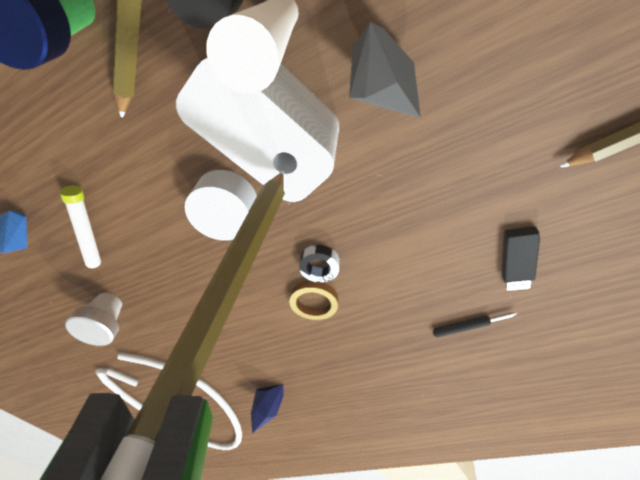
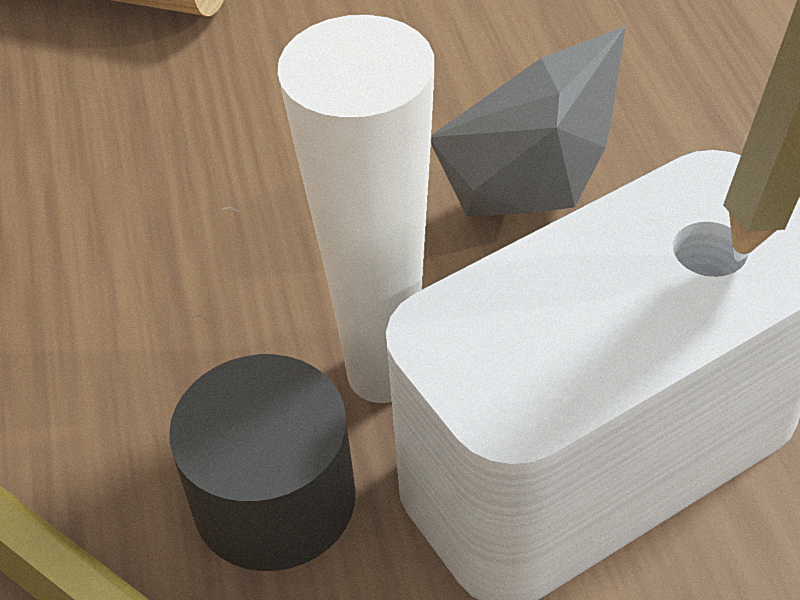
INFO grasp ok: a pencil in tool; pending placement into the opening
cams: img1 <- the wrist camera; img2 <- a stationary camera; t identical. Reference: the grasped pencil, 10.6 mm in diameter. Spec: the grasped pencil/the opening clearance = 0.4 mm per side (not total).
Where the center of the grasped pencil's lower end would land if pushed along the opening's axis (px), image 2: (737, 259)
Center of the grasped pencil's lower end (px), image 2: (738, 258)
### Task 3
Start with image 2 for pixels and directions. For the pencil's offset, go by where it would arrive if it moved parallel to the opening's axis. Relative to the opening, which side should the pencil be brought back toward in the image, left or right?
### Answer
Left
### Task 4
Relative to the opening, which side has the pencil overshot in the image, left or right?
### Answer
Right
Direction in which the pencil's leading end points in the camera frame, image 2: [0.00, 0.53, 0.85]
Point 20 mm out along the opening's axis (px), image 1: (276, 187)
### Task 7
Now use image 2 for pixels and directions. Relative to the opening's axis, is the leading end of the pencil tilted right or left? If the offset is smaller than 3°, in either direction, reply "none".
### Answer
Left
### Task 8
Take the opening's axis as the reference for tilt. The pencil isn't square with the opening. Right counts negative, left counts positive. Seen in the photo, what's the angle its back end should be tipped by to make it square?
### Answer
5°
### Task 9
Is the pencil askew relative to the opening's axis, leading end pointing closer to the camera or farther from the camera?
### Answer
Farther
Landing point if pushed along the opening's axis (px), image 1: (283, 171)
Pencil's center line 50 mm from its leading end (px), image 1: (244, 248)
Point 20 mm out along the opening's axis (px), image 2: (730, 152)
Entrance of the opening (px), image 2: (710, 248)
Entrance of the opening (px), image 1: (285, 163)
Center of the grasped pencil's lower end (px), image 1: (282, 171)
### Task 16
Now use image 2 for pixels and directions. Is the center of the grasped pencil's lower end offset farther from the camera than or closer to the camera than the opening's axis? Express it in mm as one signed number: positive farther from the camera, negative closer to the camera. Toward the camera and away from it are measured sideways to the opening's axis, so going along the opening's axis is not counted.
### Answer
-1.0
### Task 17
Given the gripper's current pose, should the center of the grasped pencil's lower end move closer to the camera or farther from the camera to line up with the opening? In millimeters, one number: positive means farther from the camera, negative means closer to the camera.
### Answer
1.0
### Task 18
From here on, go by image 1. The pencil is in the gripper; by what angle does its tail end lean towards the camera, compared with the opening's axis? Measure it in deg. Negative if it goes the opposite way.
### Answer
-7
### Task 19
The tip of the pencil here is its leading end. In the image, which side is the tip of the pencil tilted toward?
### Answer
Right
